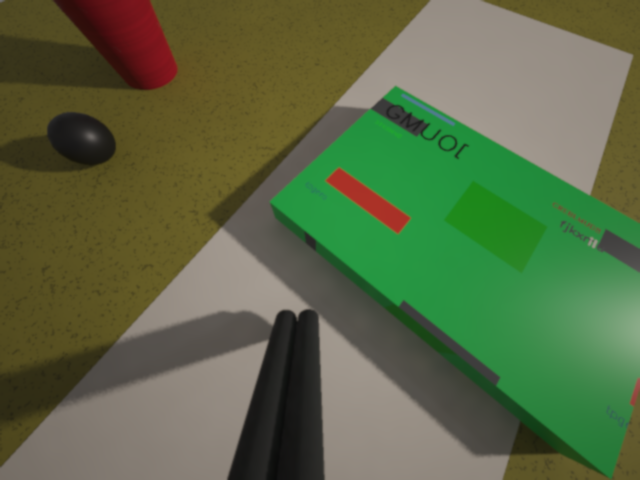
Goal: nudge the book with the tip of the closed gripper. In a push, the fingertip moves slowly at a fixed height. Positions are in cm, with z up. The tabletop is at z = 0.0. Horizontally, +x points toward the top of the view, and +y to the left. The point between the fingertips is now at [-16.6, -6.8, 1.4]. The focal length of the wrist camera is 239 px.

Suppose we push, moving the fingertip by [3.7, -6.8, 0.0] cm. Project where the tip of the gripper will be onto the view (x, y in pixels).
[411, 259]

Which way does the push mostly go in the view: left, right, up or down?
right

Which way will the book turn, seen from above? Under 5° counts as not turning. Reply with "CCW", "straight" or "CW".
straight

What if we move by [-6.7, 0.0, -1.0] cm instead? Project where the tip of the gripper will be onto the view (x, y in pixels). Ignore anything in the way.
[294, 470]

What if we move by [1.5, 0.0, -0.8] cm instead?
[299, 297]

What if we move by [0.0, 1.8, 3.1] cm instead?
[250, 321]
